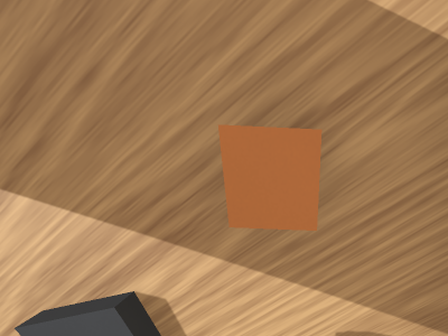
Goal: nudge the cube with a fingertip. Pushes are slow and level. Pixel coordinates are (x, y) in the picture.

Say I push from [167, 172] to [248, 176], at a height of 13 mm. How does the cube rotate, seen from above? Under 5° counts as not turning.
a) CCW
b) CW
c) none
c
